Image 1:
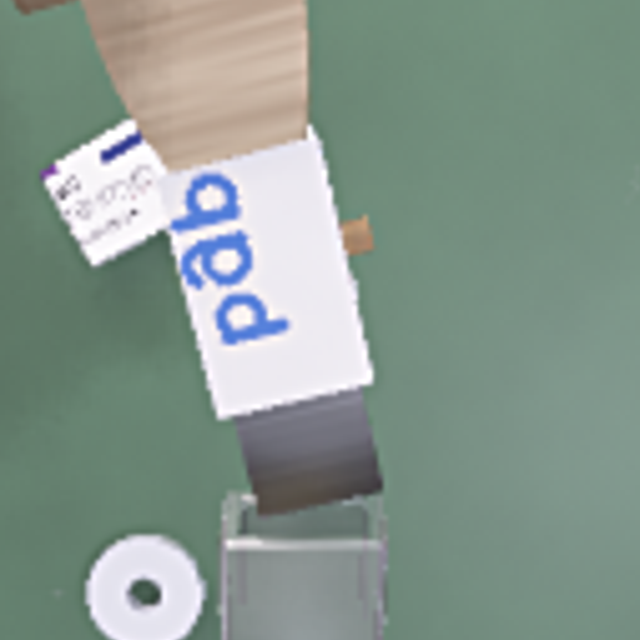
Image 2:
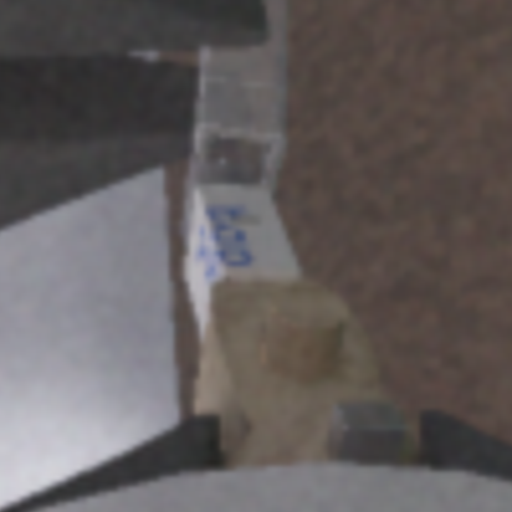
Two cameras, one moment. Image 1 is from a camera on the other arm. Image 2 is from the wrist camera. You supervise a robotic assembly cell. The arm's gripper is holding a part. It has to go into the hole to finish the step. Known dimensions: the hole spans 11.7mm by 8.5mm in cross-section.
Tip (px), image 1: [322, 495]
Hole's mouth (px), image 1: [303, 515]
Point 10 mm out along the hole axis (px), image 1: [304, 417]
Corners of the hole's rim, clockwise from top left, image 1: [244, 497], [363, 498], [367, 535], [239, 534]
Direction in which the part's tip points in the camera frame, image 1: [0.24, 0.94, 0.24]
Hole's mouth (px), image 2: [236, 173]
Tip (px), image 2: [213, 195]
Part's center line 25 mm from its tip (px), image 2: [245, 291]
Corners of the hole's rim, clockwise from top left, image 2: [211, 137], [272, 145], [259, 206], [201, 199]
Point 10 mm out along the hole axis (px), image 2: [233, 221]
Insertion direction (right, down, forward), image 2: [0.00, -0.70, 0.71]
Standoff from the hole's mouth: 3.4 mm
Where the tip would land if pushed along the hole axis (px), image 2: [215, 179]
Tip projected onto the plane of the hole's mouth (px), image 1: [321, 528]
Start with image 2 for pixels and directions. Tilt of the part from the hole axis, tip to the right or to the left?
Left
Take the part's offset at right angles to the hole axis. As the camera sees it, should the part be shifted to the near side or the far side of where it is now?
the near side
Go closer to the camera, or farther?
Closer.
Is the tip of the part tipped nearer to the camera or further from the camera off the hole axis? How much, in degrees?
14 degrees further
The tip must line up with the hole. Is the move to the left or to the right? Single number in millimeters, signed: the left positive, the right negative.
-3.0
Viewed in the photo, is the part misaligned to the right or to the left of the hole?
Left
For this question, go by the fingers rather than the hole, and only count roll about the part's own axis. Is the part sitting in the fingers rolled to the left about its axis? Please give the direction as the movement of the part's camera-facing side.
No
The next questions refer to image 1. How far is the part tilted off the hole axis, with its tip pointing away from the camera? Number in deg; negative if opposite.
-10
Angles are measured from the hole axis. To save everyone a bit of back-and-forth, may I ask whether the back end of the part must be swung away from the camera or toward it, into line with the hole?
Toward
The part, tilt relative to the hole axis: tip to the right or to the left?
Right
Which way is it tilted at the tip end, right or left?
right
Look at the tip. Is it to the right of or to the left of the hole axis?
Right
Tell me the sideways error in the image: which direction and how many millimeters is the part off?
Right, 1.7 mm
